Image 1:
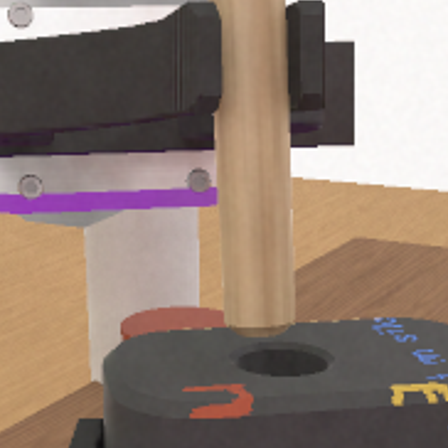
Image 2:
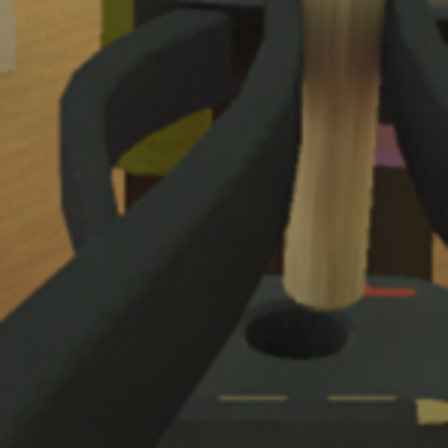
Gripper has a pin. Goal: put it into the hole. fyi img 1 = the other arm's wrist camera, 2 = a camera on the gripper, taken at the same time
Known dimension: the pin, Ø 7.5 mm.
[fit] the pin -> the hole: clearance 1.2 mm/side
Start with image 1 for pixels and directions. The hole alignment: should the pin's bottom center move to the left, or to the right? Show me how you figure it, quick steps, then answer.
Bottom at [260, 332], hole at [281, 358]
Gap along the axis ≈ 3.1 mm
Pushed straight in, it lands at [259, 359]
Its miss has a component of 21.9 px to the left
Scale that way ≈ 9.54 px/mm
Offset = 21.9 / 9.54 = 2.3 mm
Final answer: Right
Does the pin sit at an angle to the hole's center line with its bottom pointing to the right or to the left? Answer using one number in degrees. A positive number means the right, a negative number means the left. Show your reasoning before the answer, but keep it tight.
Bottom at [260, 332]
30 mm back along its center line: [247, 29]
If it were straight, that would be at [266, 29]
The difference has a component of 19.3 px to the left
At about 10.47 px/mm, that's 19.3 / 10.47 = 1.8 mm
Its rear end leans asin(1.8 / 30) = 3° that way, so its bottom points to the right
Final answer: 3
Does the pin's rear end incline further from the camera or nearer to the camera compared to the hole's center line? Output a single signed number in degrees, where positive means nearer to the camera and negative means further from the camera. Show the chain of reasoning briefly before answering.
If it were straight, the pin would be seen about 72° from end-on
It's seen about 77° from end-on
Its rear end leans 77 - 72 = 5° further from the camera, so its bottom points nearer to the camera
Final answer: -5
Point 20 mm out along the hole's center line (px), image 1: [287, 167]
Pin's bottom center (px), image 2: [322, 296]
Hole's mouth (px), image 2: [296, 327]
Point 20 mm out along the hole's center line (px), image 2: [299, 122]
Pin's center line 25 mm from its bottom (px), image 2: [339, 46]
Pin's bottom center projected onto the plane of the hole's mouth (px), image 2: [322, 327]
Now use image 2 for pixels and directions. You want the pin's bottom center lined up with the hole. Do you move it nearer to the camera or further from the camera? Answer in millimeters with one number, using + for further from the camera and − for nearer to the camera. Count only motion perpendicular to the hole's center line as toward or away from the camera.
-0.2
